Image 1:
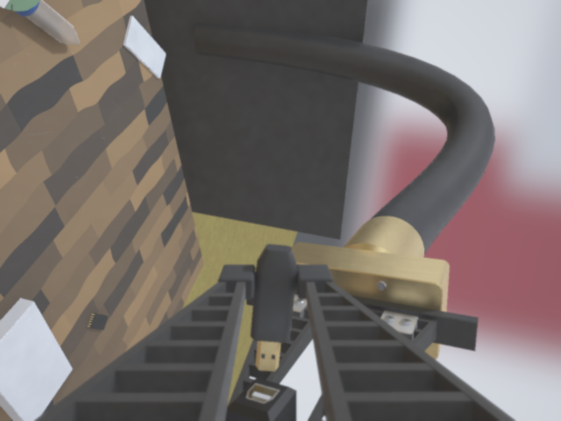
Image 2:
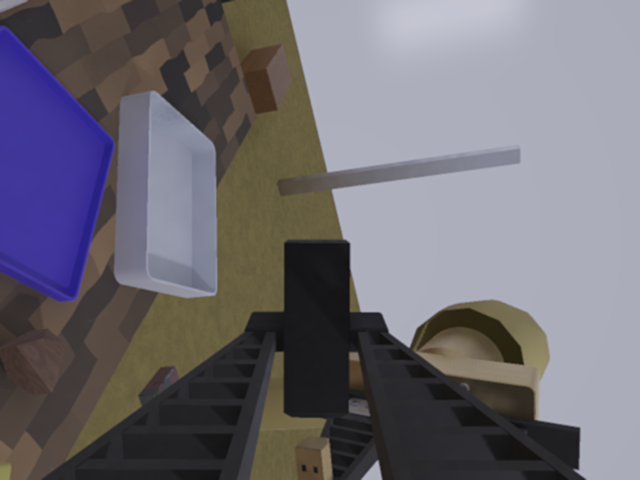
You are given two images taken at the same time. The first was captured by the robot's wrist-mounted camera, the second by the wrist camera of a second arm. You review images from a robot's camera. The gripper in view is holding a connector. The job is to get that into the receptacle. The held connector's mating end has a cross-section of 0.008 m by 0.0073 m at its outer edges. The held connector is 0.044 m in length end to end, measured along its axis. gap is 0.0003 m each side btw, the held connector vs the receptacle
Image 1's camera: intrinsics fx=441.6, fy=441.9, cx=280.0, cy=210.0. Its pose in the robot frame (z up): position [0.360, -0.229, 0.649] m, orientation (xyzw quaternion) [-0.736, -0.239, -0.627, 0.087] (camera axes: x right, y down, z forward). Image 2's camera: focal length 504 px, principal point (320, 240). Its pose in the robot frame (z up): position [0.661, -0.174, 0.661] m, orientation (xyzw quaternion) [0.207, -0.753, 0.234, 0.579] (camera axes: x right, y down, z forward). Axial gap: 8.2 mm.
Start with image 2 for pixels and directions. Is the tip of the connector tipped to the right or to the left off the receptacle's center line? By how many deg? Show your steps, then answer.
Tip at (313, 442)
10 mm back along its center line: (317, 477)
If it were straight, that would be at (313, 478)
The difference has a component of 3.7 px to the right
At about 3.63 px/mm, that's 3.7 / 3.63 = 1.0 mm
Its rear end leans asin(1.0 / 10) = 6° that way, so its tip points to the left
=> 6° left
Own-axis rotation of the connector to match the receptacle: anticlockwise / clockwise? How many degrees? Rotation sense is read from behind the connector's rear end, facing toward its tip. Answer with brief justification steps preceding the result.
Across its tip, its midline runs from (301, 440) to (326, 444)
Matched to the receptacle, that would run from (299, 443) to (328, 440)
So it's rolled about 27° anticlockwise
=> 27° clockwise
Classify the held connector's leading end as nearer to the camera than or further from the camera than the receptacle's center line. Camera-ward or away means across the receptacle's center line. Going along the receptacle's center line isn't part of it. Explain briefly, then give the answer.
Image 2: tip at (313, 442), receptacle at (315, 406)
Image 1: tip at (266, 365), receptacle at (261, 393)
Let g be the gap along the axis, d the offset away from image 2's camera, and s the offset to the right in image 2
s ≈ -0.3 mm
In image 2 it looks 9.3 mm out along the axis: 0.93 g - 0.36 d = 9.3
In image 1 it looks 2.0 mm across the axis (right is positive): -0.48 d + 0.88 s = 2.0
Solving: g = 8.2 mm, d = -4.7 mm
=> nearer
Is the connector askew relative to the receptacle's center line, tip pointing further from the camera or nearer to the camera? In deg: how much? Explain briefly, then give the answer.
Tip at (313, 442)
10 mm back along its center line: (317, 477)
If it were straight, that would be at (313, 478)
The difference has a component of 0.1 px further from the camera
At about 1.88 px/mm, that's 0.1 / 1.88 = 0.1 mm
Its rear end leans asin(0.1 / 10) = 1° that way, so its tip points nearer to the camera
=> 1° nearer
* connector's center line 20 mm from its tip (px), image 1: (272, 313)
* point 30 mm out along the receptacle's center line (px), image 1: (261, 312)
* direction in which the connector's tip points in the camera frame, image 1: [-0.09, 0.97, 0.23]
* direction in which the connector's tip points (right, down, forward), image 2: [-0.10, -0.99, -0.05]
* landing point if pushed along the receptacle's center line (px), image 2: (314, 413)
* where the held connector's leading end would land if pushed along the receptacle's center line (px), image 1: (267, 386)
